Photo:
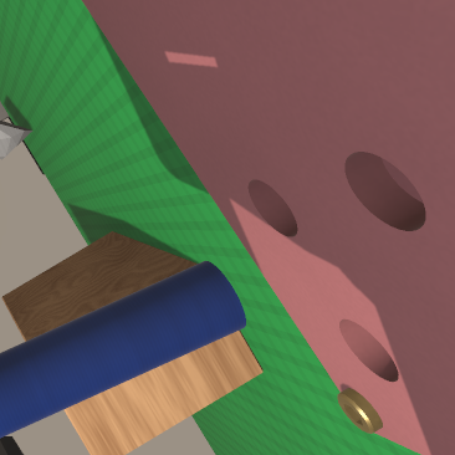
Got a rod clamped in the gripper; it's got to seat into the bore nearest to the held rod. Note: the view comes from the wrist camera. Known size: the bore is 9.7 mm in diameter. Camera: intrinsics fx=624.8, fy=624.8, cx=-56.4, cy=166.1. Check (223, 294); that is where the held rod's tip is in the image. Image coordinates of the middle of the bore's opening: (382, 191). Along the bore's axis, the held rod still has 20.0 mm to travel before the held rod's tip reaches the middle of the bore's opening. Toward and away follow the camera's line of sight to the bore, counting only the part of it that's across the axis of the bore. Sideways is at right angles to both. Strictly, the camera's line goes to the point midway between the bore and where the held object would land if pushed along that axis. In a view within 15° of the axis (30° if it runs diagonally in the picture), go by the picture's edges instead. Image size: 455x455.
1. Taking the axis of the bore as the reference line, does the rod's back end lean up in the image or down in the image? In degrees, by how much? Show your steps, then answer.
Leading end at (223, 294)
20 mm back along its center line: (49, 372)
If it were straight, that would be at (59, 392)
The difference has a component of 21.7 px up in the image
At about 10.27 px/mm, that's 21.7 / 10.27 = 2.1 mm
Its back end leans asin(2.1 / 20) = 6° that way, so its leading end points down in the image
=> Up, 6°
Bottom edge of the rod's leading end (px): (243, 328)
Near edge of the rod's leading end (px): (233, 288)
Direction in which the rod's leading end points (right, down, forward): [0.91, -0.41, 0.01]
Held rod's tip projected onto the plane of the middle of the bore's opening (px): (385, 197)
